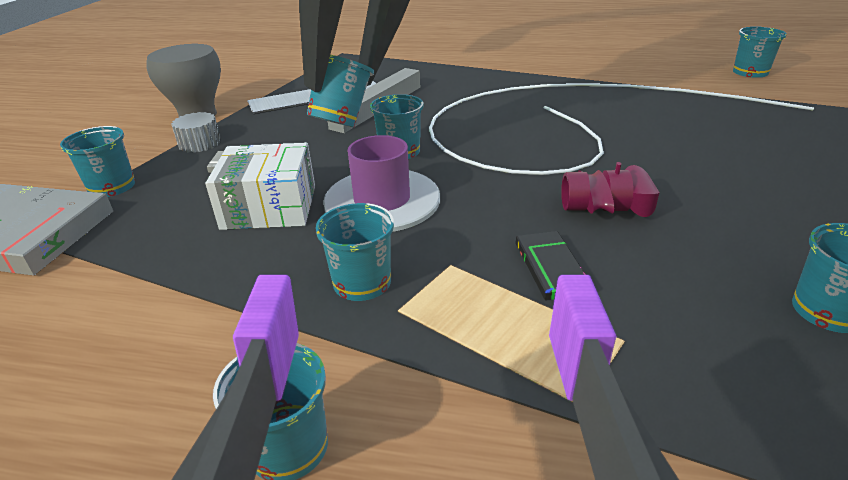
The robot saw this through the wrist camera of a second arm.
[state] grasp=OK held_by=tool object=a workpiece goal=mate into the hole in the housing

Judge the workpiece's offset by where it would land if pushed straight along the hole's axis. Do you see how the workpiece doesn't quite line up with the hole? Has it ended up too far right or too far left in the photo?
It's ended up too far left.
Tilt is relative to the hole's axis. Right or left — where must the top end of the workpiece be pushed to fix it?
It must be pushed to the left.
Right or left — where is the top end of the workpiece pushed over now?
It is pushed over to the right.
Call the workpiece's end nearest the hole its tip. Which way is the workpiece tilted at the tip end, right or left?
Left
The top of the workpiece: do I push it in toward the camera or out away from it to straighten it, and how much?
In toward the camera, 26 degrees
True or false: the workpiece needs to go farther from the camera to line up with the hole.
False
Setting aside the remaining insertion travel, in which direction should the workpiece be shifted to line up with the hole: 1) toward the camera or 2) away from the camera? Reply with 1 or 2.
1
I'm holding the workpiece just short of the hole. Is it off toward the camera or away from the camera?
It's off away from the camera.
